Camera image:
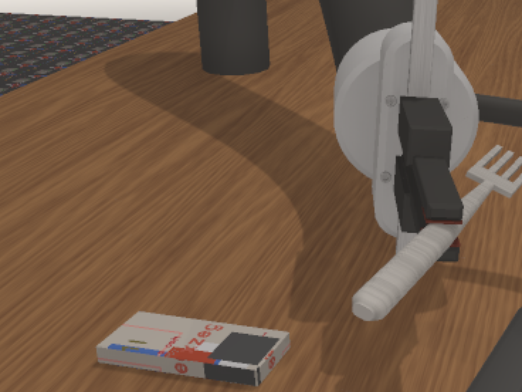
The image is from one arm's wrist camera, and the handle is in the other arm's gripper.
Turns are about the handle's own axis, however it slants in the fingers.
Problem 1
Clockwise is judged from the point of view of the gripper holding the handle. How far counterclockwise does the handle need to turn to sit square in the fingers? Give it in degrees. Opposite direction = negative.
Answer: -17
